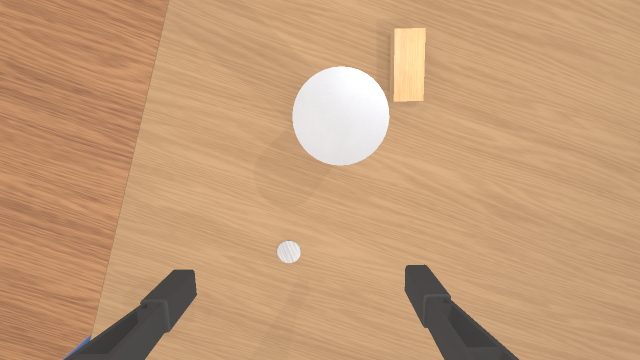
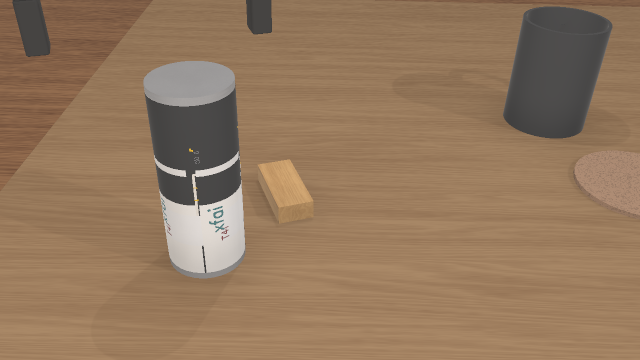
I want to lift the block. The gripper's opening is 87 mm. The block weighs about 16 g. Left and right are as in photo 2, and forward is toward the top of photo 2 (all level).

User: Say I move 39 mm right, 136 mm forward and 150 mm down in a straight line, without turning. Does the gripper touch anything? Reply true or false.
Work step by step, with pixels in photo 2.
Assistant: Path of the gripper's tip: (154, 39) to (270, 164)
Height above the table: 185 mm to 34 mm
After 100 mm, a finger hits the can at (146, 88).
Answer: true
